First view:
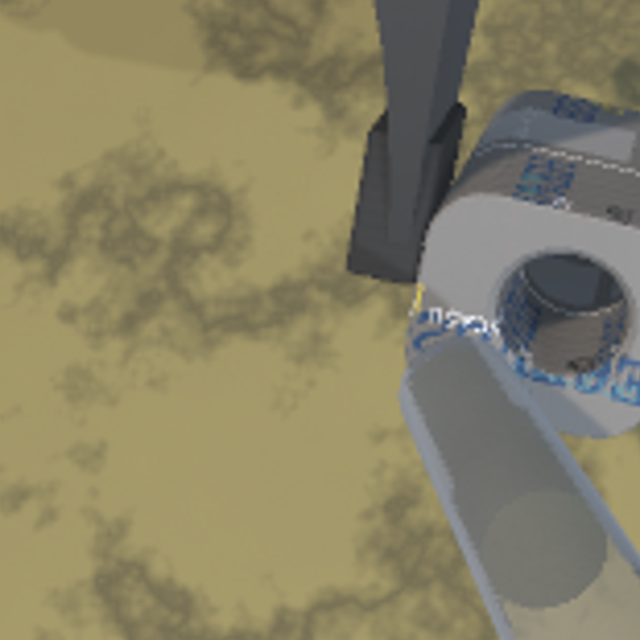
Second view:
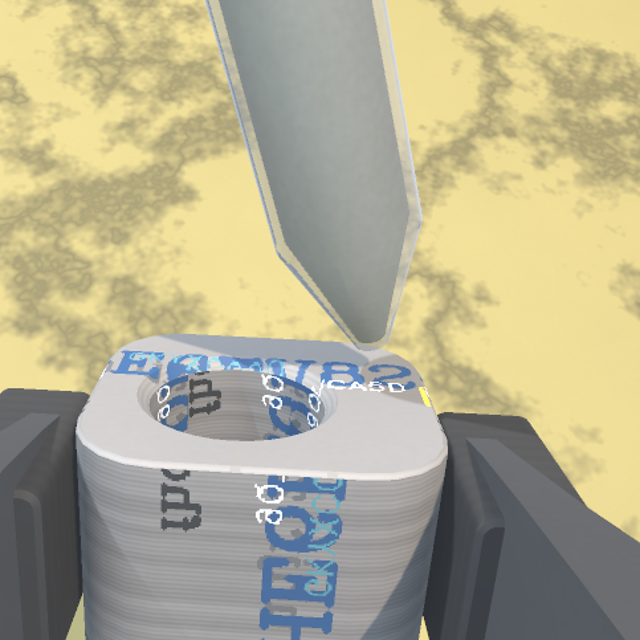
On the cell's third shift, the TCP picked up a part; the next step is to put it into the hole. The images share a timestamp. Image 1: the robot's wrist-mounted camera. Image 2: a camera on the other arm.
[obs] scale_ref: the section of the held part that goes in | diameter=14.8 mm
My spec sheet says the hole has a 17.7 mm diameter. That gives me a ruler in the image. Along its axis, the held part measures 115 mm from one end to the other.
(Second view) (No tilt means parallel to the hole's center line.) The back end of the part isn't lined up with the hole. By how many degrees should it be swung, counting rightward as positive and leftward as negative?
+16.7°
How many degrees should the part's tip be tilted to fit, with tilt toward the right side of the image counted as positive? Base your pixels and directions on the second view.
-16.7°
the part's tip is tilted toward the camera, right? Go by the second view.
no
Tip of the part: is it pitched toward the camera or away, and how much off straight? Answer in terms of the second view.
Away, 12.1°
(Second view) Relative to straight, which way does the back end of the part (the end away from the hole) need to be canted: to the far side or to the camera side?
Far side
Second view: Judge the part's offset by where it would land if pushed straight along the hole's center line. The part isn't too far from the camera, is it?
Yes, it is.
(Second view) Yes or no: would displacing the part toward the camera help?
Yes
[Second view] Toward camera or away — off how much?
9.6 mm away from the camera.
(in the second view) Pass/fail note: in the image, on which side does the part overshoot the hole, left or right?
Right
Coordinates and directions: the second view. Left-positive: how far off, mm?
-13.5 mm
